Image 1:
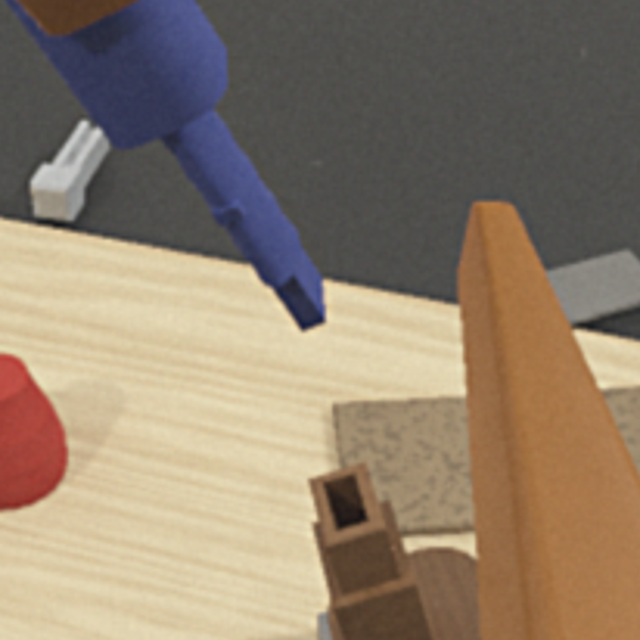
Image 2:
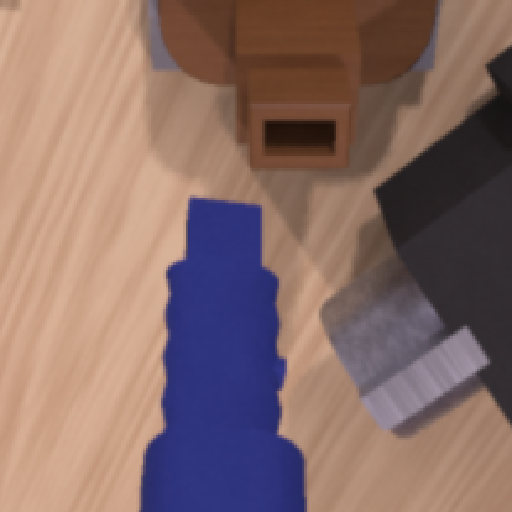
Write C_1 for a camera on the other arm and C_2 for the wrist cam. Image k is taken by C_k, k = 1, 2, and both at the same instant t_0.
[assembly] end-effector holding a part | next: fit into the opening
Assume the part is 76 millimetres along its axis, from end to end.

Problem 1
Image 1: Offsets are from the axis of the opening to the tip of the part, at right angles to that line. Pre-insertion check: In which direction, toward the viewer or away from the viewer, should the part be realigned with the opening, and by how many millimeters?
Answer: Toward the viewer, 10.9 mm

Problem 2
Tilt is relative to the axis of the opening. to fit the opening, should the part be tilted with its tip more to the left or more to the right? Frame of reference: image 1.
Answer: left

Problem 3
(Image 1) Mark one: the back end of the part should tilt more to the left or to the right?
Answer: right

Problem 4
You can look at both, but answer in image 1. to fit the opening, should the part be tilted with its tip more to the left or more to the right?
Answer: left

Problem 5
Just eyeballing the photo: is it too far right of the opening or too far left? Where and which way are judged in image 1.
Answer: It's too far right.

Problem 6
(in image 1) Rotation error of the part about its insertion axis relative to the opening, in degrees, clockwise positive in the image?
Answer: +9

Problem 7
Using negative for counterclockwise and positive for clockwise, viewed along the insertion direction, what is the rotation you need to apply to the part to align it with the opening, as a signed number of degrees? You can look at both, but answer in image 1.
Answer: -9°
